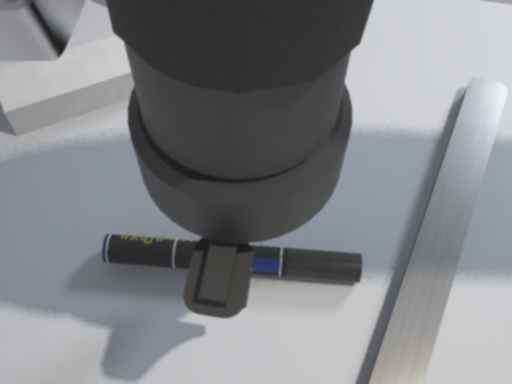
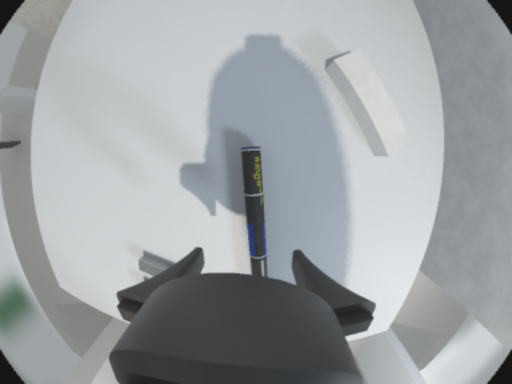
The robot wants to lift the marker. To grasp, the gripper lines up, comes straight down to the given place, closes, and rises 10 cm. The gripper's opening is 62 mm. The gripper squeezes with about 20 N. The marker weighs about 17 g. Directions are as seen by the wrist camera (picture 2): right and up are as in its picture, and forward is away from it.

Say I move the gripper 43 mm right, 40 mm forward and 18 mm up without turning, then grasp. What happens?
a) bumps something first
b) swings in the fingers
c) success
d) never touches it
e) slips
a

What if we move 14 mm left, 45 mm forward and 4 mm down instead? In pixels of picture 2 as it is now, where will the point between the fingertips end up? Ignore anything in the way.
[234, 246]

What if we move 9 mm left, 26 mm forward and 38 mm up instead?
[237, 202]

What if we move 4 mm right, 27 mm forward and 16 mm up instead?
[253, 228]

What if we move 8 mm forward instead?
[248, 255]
